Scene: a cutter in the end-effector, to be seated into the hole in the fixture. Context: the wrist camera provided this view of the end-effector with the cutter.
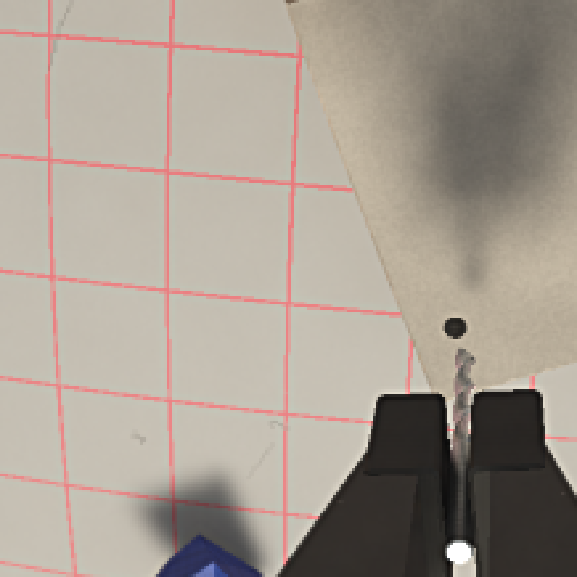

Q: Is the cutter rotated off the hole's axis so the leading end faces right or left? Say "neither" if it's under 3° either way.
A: neither

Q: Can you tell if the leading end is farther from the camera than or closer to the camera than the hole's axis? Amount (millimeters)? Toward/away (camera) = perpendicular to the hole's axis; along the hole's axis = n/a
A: Closer, 0.5 mm

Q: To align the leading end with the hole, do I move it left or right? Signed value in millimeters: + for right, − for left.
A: -1.9

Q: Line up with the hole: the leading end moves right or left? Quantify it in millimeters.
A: Left, 1.9 mm

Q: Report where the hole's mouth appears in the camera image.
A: (455, 327)

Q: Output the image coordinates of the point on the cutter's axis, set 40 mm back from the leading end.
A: (461, 505)

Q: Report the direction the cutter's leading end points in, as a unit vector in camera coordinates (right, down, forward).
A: [-0.06, -0.28, 0.96]

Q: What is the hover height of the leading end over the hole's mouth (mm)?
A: 10.6 mm

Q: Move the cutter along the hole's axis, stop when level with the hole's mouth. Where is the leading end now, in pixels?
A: (467, 325)

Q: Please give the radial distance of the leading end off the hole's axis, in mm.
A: 2.0 mm
